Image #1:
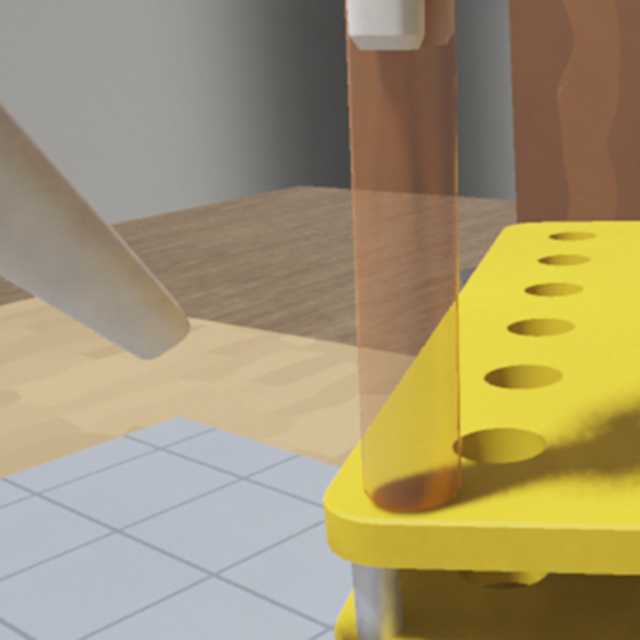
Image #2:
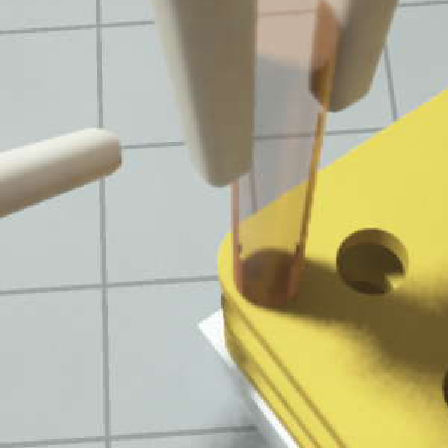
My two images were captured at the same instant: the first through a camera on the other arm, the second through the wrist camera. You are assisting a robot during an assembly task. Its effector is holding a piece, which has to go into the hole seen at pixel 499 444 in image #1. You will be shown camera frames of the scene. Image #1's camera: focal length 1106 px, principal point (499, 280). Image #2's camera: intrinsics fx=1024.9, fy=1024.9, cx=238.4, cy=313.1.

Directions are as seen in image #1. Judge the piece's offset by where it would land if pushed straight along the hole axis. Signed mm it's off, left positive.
10 mm
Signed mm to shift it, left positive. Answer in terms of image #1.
-10 mm
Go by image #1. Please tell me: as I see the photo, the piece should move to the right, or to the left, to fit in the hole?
To the right
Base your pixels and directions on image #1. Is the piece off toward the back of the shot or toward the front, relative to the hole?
Toward the front
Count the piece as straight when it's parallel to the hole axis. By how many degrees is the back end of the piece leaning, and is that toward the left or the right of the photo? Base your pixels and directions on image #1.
2.0°, toward the right.
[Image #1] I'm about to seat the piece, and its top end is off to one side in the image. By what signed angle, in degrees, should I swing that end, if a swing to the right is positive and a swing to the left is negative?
-2.0°
